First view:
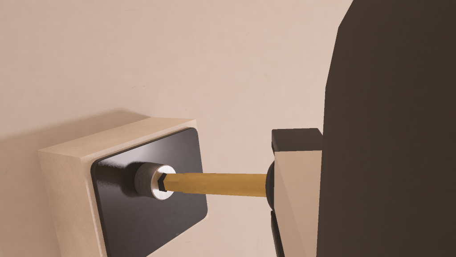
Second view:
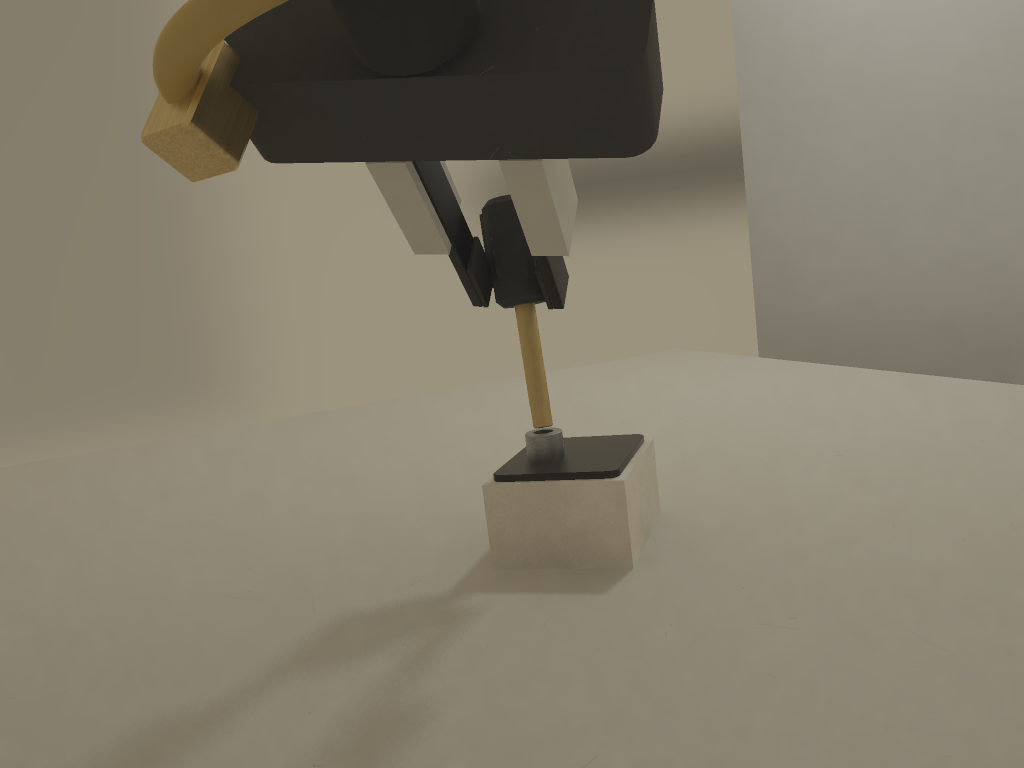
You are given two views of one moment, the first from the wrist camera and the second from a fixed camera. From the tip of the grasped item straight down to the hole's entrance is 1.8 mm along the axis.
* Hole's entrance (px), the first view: (164, 182)
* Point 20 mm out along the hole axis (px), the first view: (196, 188)
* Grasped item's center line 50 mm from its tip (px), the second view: (526, 316)

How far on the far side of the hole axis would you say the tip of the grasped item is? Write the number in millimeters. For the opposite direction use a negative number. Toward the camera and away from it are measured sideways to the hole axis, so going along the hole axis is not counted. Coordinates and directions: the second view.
+0.7

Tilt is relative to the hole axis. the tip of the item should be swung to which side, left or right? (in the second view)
left
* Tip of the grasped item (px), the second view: (543, 427)
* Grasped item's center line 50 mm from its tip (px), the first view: (264, 185)
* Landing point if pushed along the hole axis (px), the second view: (543, 431)
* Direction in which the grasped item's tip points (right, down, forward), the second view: [0.15, 0.99, 0.01]
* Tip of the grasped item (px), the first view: (168, 182)
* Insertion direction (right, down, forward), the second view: [0.12, 0.98, 0.14]

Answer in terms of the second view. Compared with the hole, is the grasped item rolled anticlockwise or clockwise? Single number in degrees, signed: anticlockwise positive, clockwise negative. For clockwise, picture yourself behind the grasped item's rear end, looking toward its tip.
+2
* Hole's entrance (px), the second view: (543, 431)
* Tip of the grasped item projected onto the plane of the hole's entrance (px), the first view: (166, 181)

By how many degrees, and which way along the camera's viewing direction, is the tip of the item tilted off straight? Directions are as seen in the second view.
7° toward the camera

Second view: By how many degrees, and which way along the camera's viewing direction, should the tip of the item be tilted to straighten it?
7° away from the camera
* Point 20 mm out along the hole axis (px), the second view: (538, 387)

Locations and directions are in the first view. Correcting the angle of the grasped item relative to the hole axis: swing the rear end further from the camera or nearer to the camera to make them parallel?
Nearer
